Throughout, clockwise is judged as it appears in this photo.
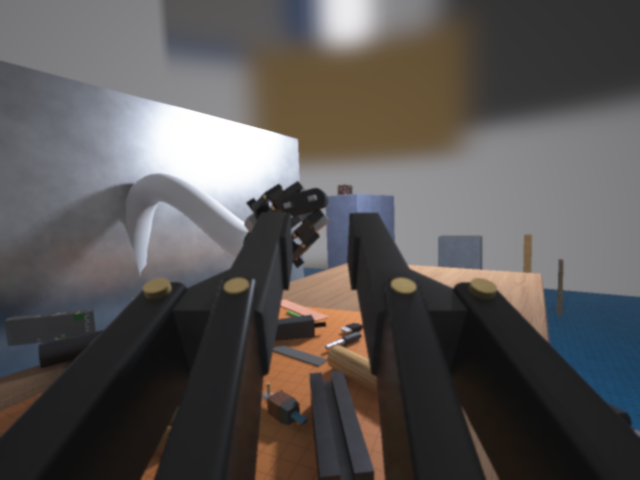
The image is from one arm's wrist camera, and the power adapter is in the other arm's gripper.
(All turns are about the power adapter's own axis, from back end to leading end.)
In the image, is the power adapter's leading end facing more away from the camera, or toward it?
toward
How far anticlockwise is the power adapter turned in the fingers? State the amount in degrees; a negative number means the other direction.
-22.3
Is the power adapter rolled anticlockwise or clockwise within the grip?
clockwise
